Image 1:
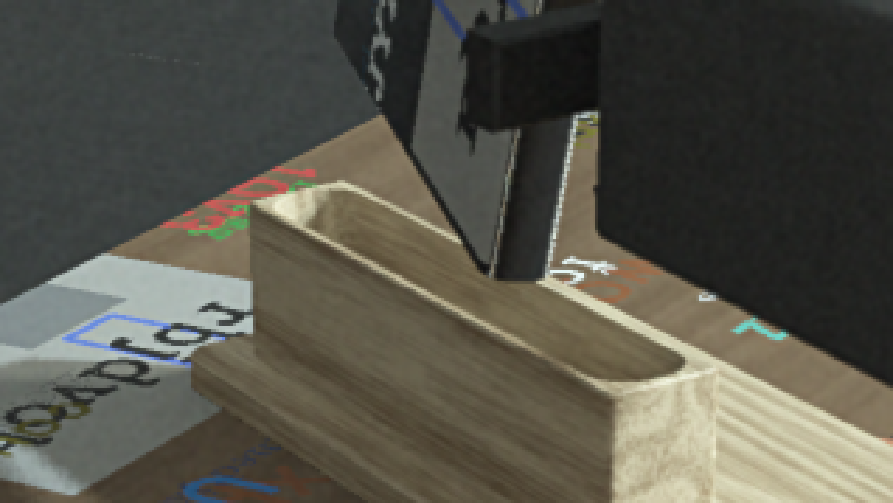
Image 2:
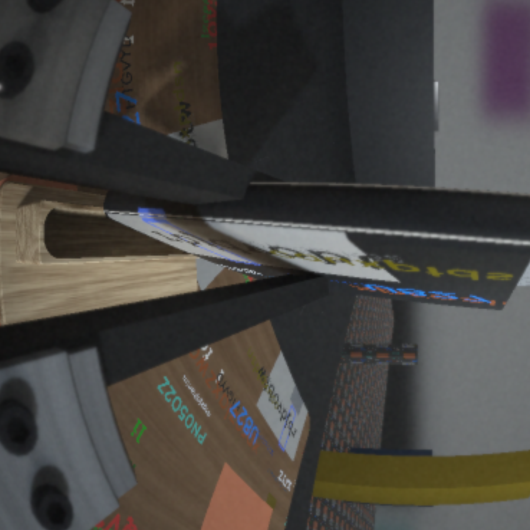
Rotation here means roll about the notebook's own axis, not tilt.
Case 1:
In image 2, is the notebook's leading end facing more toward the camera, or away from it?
away

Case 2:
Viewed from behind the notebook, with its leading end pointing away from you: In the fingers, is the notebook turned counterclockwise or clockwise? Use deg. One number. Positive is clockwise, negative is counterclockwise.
17
